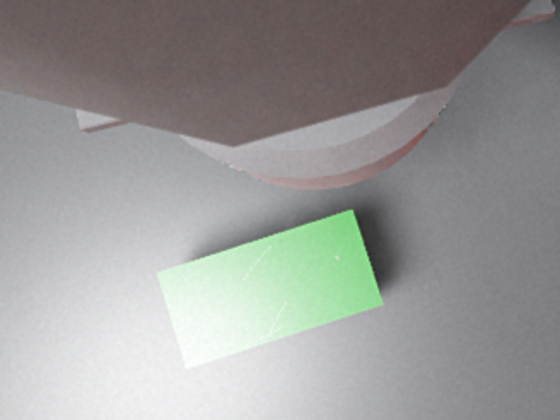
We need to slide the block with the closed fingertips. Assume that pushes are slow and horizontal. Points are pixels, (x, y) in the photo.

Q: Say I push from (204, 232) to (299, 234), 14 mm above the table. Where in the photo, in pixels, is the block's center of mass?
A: (275, 284)

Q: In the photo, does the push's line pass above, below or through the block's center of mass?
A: Above it

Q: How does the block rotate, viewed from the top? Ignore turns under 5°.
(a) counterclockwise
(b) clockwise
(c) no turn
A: b
